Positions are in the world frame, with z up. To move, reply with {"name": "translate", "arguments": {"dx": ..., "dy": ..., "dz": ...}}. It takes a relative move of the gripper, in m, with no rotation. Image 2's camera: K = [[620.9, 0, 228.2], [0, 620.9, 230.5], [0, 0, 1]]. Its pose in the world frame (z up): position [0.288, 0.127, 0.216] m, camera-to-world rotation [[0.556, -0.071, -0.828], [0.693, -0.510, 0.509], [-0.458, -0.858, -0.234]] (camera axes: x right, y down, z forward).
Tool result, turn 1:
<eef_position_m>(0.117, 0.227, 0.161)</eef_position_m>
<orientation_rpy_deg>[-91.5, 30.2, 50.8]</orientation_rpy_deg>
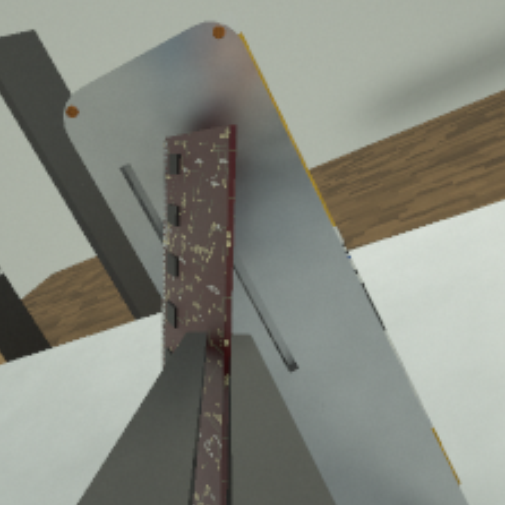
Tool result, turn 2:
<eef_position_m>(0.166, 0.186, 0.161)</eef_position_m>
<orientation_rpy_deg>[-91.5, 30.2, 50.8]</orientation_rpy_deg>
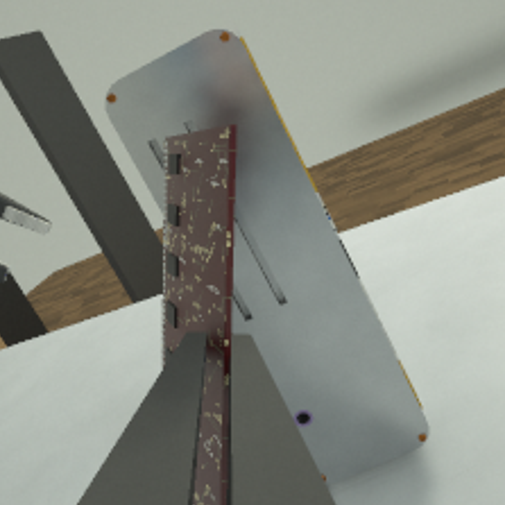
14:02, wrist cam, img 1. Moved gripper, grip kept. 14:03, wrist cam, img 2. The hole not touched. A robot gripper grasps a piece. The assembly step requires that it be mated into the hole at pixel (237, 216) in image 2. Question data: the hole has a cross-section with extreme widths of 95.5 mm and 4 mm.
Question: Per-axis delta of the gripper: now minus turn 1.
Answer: (0.049, -0.041, 0.000)

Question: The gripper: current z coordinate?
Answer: 0.161

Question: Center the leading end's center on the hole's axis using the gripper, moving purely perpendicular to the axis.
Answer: {"name": "translate", "arguments": {"dx": 0.012, "dy": 0.014, "dz": -0.010}}
